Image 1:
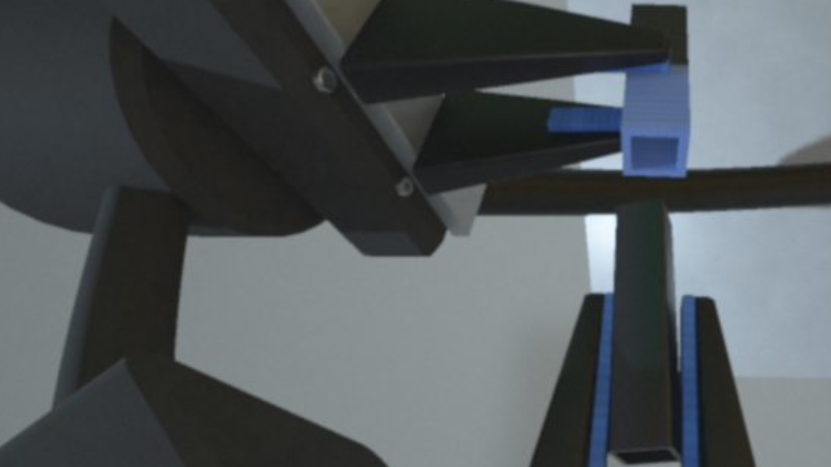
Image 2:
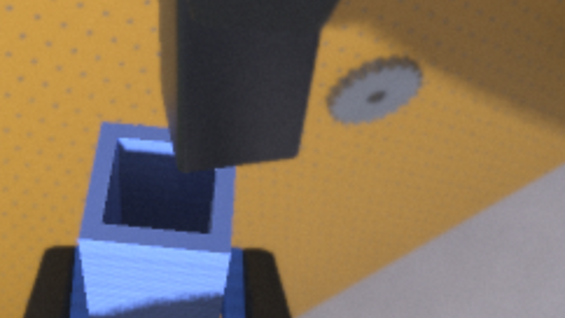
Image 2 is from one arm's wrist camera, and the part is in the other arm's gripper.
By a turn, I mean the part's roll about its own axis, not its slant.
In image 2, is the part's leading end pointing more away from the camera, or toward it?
away
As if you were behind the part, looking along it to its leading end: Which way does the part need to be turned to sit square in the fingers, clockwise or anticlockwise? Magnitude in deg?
clockwise, 15 degrees
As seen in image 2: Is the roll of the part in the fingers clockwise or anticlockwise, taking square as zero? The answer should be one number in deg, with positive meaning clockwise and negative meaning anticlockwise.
-15
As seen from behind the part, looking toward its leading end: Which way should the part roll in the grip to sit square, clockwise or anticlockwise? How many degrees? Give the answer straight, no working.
clockwise, 15 degrees
